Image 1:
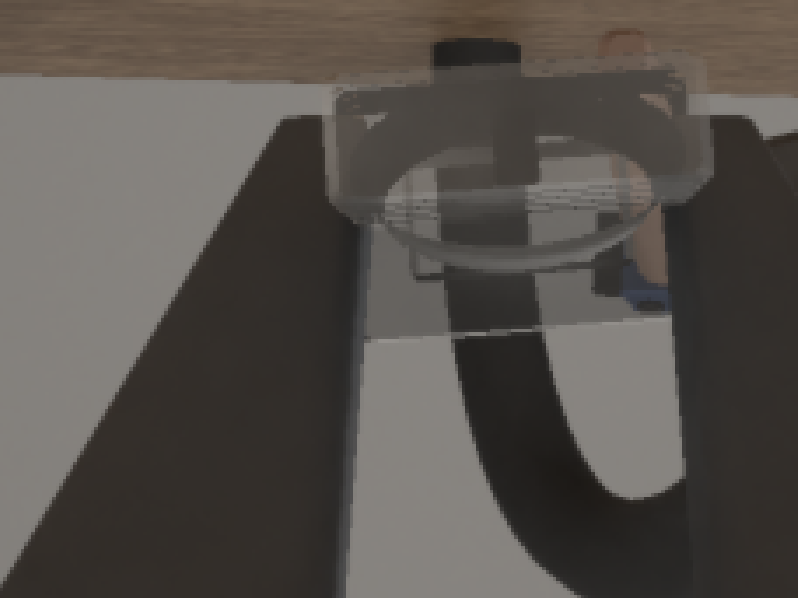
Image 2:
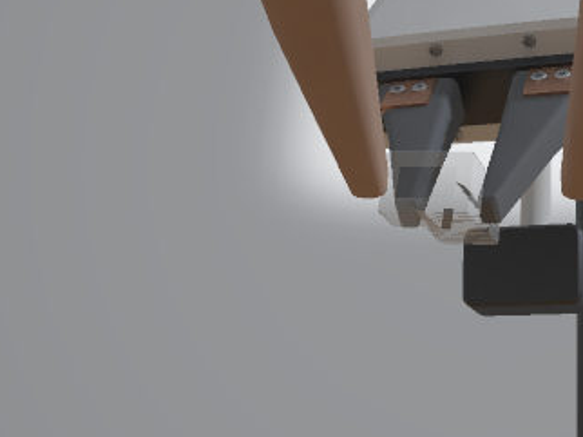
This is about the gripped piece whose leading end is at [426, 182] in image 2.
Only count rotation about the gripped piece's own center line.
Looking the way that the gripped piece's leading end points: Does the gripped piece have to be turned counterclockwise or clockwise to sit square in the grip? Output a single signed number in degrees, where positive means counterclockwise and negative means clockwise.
-4
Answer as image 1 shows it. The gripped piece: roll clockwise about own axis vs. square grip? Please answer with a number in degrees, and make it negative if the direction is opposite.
-4
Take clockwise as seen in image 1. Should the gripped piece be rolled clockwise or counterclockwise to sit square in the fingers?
Clockwise
